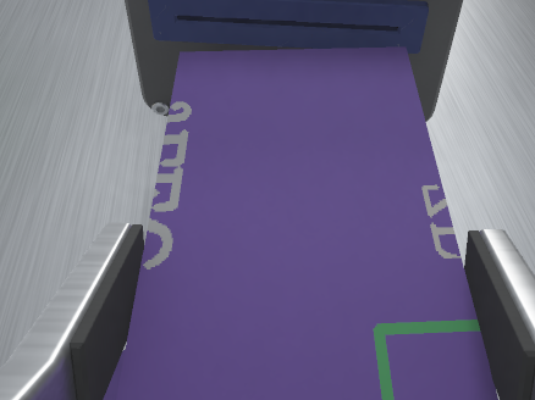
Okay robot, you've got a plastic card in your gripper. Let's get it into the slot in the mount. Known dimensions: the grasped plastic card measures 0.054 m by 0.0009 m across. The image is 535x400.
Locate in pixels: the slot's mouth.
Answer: (287, 24)
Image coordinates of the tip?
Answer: (293, 50)
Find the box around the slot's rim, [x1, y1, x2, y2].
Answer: [180, 17, 394, 32]
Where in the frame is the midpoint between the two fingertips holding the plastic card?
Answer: (304, 259)
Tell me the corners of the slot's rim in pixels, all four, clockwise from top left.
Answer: (180, 17), (394, 28), (393, 32), (180, 21)
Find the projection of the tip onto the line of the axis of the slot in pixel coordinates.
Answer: (286, 40)
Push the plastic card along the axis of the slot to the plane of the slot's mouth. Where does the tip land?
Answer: (294, 33)
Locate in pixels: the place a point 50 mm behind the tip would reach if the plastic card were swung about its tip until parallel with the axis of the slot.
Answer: (280, 232)
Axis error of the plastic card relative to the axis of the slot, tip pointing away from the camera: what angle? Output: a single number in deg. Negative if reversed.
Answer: -4.2
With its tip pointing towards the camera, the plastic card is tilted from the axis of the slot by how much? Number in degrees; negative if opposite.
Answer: 4.2
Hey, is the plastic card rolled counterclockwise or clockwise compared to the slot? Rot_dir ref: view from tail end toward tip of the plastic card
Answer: counterclockwise
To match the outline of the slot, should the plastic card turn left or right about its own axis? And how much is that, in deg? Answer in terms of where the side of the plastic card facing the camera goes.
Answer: right, 2.0°
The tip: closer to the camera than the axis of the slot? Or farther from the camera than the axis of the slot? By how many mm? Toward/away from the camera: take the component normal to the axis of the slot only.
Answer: farther, 3 mm
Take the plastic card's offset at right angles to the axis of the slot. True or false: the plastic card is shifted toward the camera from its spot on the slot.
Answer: False
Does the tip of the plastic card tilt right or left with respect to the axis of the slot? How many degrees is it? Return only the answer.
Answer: left, 4.4°
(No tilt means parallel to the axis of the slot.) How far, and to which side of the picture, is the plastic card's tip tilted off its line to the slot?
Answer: 4.4° to the left
